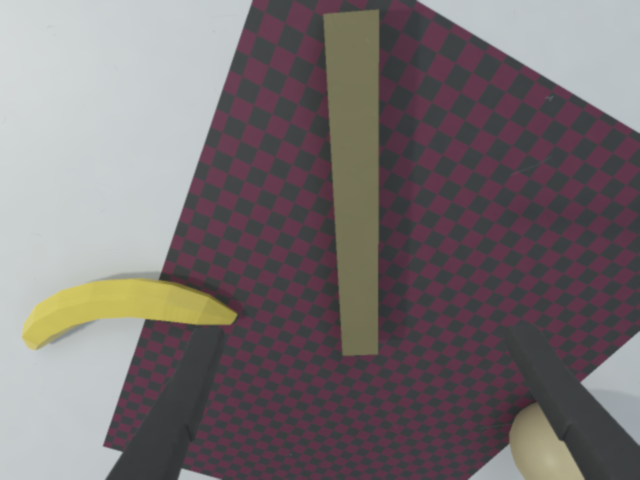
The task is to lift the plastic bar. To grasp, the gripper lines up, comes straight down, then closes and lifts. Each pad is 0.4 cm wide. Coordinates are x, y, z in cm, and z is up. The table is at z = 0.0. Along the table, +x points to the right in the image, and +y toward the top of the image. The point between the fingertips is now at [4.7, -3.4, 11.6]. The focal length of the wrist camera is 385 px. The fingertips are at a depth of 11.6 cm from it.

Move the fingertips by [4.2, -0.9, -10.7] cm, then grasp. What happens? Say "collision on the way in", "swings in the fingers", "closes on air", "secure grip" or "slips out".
collision on the way in
